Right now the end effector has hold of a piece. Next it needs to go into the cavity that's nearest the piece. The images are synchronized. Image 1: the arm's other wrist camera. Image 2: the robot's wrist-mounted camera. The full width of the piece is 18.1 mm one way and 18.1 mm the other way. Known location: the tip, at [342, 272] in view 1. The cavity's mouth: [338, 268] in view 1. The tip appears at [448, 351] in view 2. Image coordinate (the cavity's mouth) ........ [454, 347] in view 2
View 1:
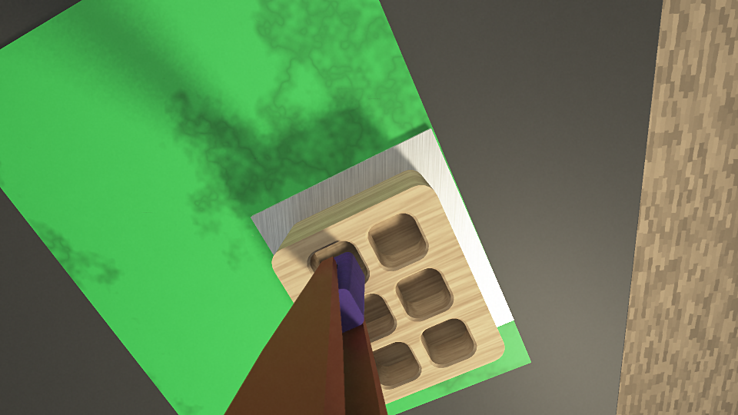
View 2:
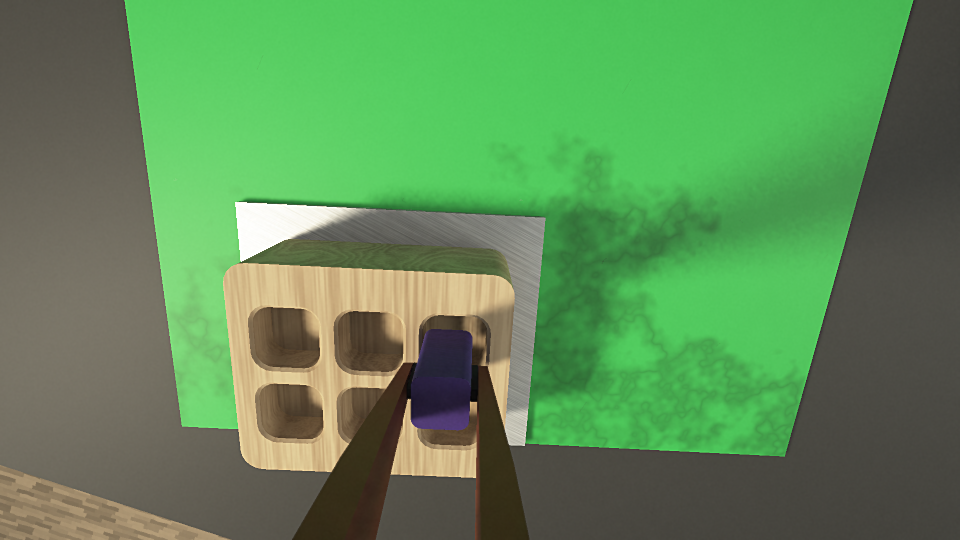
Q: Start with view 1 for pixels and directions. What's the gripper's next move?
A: It's lined up and straight, so guide it straight in.
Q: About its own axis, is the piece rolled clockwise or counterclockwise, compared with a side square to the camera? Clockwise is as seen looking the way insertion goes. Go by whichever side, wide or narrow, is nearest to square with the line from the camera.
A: Counterclockwise
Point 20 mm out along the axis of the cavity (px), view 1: [334, 288]
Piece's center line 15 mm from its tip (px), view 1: [340, 287]
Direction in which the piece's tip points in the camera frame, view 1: [0.00, -0.27, 0.96]
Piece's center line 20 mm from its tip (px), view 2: [444, 377]
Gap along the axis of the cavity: 1.1 mm
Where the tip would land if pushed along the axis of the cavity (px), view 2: [448, 350]
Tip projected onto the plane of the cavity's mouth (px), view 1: [343, 271]
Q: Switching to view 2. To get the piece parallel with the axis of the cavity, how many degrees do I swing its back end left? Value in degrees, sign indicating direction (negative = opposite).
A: 0.0
